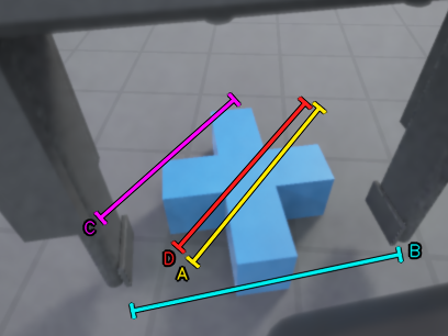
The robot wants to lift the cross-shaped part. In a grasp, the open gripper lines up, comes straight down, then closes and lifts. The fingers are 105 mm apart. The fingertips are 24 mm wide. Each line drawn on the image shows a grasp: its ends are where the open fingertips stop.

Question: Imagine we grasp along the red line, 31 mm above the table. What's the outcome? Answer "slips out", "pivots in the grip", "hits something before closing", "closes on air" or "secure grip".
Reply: closes on air
